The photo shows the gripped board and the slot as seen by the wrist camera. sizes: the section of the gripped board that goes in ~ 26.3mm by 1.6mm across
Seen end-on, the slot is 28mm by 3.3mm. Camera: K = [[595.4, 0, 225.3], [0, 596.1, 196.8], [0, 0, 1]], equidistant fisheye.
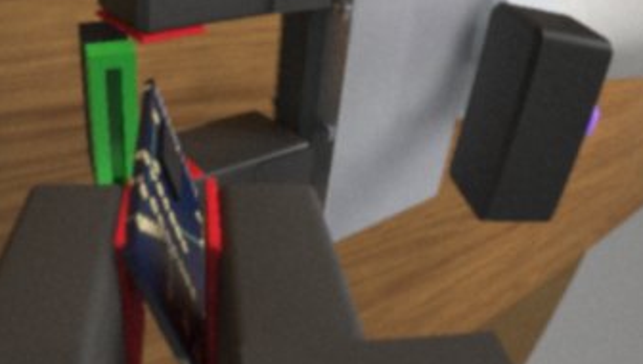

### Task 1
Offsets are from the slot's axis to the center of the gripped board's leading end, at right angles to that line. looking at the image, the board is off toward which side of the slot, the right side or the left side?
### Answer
the right side

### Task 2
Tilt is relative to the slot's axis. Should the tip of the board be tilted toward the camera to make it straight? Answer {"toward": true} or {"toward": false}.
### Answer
{"toward": true}

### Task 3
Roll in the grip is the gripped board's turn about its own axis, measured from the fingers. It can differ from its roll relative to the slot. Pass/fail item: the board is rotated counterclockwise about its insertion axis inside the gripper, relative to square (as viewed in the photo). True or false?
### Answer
True

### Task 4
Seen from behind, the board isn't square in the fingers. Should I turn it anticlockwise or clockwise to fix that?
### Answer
clockwise

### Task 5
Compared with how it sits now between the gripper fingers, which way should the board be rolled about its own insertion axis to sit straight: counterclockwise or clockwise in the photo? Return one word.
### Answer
clockwise

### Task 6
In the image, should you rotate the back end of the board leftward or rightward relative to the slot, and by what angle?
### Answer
Rightward, 13°

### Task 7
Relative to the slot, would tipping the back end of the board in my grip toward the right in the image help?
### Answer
Yes

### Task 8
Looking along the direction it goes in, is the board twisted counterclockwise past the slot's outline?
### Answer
Yes.
